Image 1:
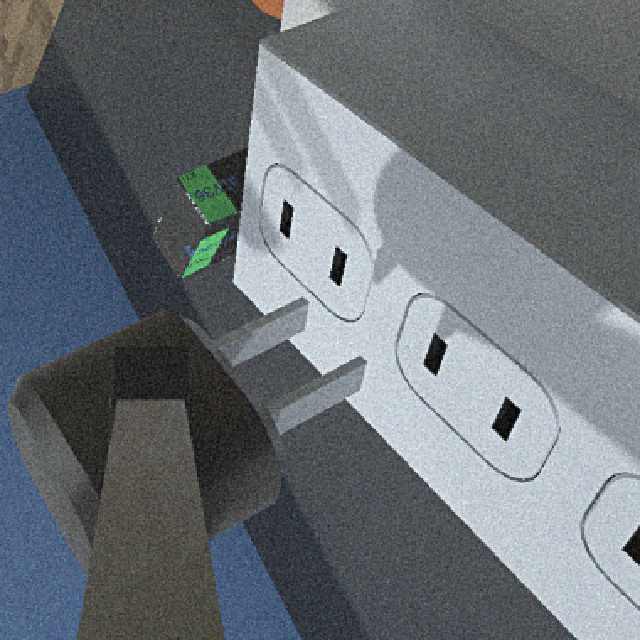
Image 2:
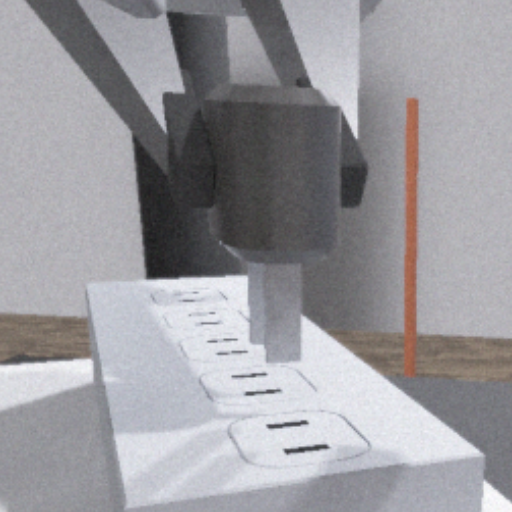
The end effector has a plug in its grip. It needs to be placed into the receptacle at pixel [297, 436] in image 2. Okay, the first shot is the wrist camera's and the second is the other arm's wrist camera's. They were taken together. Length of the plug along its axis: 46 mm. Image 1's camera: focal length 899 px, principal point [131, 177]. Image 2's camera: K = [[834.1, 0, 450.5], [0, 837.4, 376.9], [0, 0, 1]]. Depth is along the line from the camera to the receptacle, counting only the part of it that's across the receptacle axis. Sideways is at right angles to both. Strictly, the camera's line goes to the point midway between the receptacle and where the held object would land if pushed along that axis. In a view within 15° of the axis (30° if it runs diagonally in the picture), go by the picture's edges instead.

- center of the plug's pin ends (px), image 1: [333, 341]
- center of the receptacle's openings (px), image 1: [311, 242]
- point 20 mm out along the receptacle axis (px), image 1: [211, 291]
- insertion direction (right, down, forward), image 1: [0.85, -0.35, 0.40]
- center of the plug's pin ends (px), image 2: [274, 352]
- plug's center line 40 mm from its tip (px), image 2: [271, 124]
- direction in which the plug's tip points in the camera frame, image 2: [-0.05, 0.95, 0.30]
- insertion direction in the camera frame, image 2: [-0.02, 0.96, 0.28]
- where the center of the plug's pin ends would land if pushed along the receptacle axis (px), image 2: [276, 406]
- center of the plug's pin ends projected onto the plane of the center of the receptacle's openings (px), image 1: [385, 312]
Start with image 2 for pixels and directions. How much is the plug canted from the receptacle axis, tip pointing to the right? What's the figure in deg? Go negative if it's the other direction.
-1
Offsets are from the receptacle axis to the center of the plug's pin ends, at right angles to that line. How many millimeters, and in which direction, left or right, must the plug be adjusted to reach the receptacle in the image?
3.3 mm, right
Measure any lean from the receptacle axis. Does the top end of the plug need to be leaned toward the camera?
No
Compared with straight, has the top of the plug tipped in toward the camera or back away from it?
It has tipped 2 degrees in toward the camera.
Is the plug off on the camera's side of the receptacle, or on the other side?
the other side
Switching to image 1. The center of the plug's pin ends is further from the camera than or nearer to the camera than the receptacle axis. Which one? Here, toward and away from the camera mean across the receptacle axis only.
nearer
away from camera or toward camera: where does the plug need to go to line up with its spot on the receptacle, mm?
away from camera, 8.4 mm
